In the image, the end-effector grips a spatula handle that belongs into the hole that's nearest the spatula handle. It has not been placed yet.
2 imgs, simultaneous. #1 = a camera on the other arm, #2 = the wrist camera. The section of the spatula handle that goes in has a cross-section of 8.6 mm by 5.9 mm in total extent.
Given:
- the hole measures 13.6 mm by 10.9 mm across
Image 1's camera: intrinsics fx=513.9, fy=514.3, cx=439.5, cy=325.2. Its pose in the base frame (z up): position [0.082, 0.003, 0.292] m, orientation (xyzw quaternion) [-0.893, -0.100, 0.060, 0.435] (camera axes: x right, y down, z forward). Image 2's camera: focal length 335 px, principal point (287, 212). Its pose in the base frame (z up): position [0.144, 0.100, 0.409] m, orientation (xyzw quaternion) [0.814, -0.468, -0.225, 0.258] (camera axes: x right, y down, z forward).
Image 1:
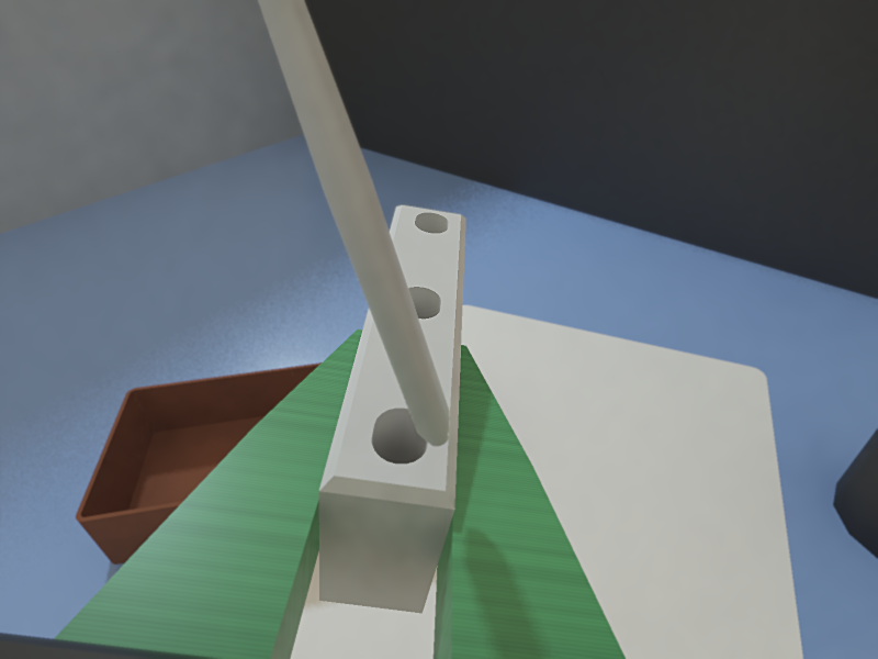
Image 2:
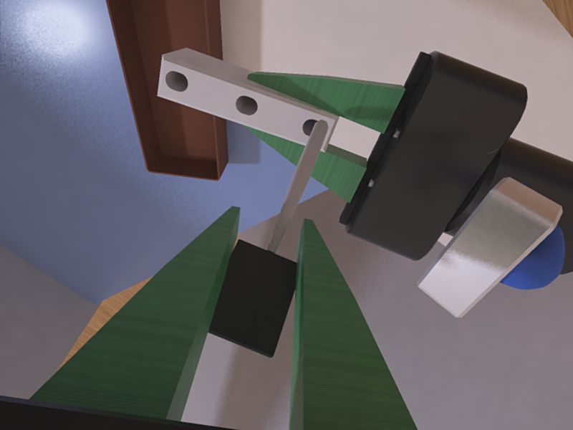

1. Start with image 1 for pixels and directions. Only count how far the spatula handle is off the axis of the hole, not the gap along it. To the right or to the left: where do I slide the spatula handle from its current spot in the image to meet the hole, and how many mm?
To the left, 7.1 mm
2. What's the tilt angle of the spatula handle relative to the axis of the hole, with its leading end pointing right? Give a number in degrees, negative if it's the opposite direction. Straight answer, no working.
25
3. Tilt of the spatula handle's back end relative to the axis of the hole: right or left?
left
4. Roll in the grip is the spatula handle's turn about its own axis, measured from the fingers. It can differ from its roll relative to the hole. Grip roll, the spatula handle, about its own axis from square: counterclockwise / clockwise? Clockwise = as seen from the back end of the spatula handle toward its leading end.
clockwise
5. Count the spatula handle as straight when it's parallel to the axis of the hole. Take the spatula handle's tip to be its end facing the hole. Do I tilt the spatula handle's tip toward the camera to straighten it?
No.
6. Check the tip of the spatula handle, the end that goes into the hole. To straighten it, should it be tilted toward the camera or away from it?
Away from it
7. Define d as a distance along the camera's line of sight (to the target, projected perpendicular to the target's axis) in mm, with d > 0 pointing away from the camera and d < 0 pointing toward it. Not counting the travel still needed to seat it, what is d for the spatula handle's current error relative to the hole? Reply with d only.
-3.3
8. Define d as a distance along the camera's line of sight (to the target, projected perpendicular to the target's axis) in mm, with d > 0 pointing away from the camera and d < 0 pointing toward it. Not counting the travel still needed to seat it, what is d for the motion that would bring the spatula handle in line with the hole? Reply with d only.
3.3
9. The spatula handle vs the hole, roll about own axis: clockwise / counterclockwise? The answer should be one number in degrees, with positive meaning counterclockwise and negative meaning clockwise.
0
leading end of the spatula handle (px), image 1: (439, 436)
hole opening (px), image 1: (400, 434)
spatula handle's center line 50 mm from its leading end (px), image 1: (341, 166)
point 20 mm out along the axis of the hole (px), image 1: (412, 361)
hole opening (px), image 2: (313, 128)
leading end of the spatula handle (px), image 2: (323, 122)
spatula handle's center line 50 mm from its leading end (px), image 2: (299, 180)
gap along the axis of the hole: 5.8 mm
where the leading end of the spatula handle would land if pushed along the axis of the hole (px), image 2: (322, 120)
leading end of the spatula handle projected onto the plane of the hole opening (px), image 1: (434, 455)
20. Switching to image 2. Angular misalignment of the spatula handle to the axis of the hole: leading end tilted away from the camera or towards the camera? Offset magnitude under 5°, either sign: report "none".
towards
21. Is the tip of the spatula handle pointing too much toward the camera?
Yes
